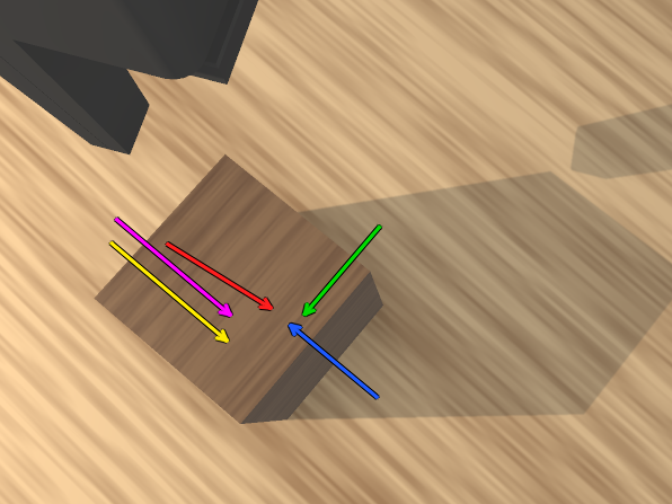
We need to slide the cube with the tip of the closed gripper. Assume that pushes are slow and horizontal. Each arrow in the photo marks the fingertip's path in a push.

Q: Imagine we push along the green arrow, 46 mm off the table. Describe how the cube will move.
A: It slides, and turns clockwise by about 25° (seen from above).
